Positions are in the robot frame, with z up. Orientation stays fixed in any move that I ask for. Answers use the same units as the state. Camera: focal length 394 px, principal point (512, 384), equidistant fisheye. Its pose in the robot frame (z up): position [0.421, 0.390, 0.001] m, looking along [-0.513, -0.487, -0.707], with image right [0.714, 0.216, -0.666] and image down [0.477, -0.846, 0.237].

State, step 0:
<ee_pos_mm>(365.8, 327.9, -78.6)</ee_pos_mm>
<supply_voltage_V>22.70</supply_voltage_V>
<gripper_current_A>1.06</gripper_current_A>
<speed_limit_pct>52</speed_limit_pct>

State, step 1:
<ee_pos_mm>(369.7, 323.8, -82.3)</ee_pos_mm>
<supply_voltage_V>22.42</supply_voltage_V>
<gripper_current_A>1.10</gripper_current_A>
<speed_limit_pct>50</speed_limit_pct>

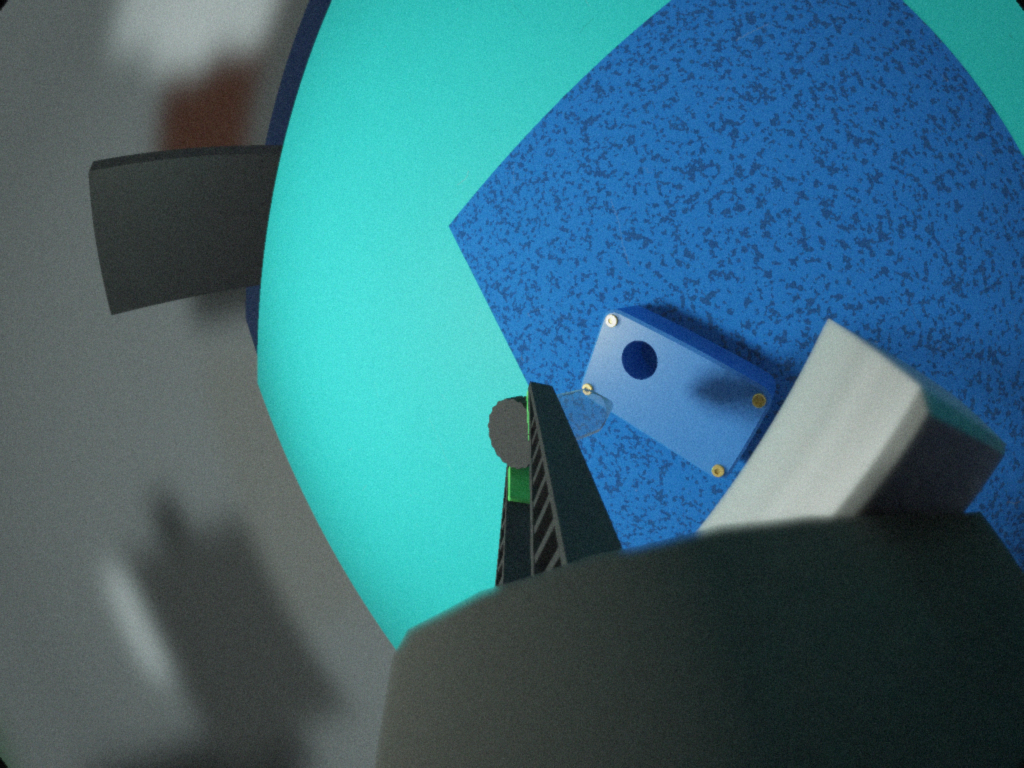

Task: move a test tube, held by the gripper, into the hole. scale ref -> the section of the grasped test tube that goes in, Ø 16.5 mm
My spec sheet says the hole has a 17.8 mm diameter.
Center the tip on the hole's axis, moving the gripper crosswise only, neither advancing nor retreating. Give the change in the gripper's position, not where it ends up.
(-5.5, 9.8, 0.0)

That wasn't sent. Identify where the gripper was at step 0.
(365.8, 327.9, -78.6)

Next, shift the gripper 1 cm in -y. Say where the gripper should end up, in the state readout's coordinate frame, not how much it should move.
(369.7, 313.8, -82.3)
